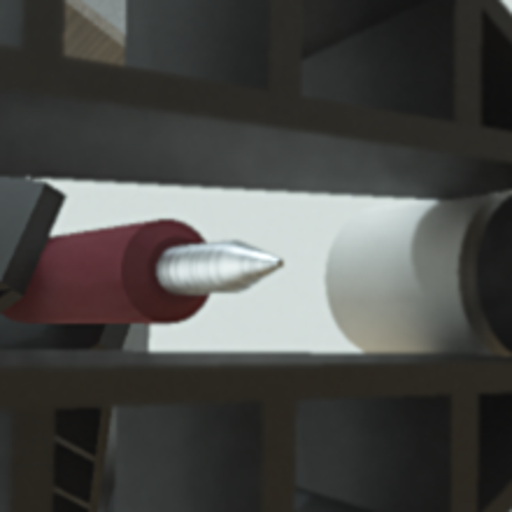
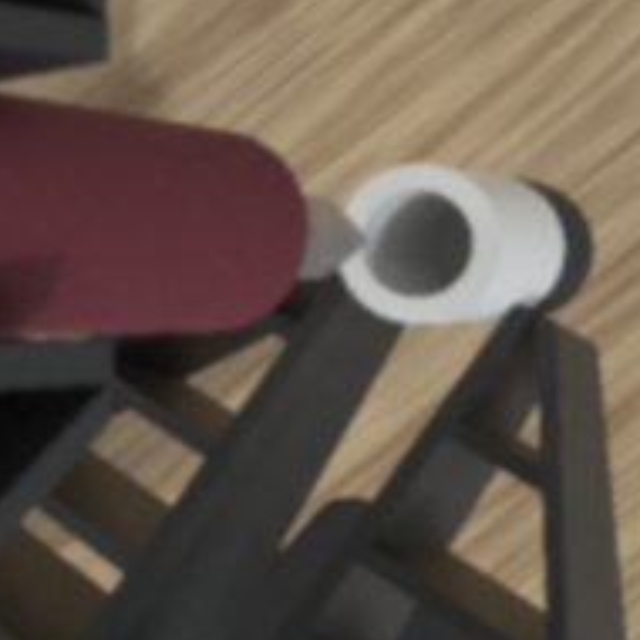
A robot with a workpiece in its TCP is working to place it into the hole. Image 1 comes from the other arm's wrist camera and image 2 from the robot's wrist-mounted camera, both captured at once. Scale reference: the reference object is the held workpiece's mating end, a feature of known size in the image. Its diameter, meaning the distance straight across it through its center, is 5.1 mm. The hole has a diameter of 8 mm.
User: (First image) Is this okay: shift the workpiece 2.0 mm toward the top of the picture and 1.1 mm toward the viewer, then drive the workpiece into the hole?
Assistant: Not yet. That move goes the wrong way. Shift the workpiece 2.0 mm toward the bottom of the picture and 1.1 mm toward the viewer. Then push it straight in.
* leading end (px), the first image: (280, 263)
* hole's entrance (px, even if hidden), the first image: (384, 281)
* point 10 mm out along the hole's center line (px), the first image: (309, 284)
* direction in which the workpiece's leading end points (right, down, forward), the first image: [0.60, -0.03, -0.80]
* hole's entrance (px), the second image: (415, 243)
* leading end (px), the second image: (361, 240)
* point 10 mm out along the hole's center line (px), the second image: (361, 240)
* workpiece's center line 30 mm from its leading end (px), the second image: (128, 224)
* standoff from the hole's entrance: 15.8 mm
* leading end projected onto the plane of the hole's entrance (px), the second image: (448, 245)
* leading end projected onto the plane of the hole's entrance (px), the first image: (393, 255)
